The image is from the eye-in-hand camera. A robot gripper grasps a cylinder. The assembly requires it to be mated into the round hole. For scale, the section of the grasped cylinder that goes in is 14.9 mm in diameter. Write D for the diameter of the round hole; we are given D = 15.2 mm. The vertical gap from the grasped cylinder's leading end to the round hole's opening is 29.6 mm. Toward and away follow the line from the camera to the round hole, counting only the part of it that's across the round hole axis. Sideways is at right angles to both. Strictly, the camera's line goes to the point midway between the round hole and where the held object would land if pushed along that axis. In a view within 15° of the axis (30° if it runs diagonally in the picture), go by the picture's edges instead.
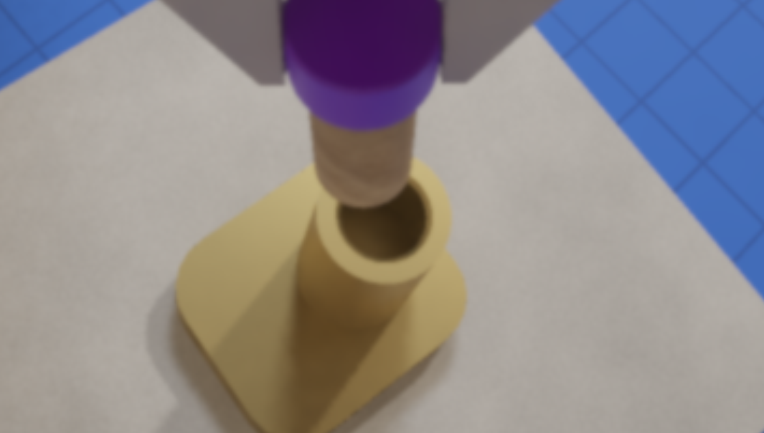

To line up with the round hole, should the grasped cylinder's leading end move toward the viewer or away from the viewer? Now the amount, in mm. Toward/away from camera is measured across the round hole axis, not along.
3.7 mm away
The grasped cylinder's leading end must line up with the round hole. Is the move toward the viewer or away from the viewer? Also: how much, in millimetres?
3.7 mm away
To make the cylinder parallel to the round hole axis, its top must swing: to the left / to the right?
Right
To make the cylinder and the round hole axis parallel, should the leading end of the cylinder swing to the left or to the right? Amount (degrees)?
8° left
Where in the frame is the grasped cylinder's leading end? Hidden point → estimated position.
(363, 161)
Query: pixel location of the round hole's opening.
(384, 214)
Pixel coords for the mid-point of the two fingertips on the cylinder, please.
(363, 72)
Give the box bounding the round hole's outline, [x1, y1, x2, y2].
[340, 172, 427, 258]
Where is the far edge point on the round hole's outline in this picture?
(402, 176)
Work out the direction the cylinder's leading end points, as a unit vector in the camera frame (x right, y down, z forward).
[-0.01, 0.48, 0.88]
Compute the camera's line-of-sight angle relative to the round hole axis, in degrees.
18
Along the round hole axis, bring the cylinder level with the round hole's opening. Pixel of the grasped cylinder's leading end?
(340, 215)
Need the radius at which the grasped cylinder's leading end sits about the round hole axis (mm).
7.7
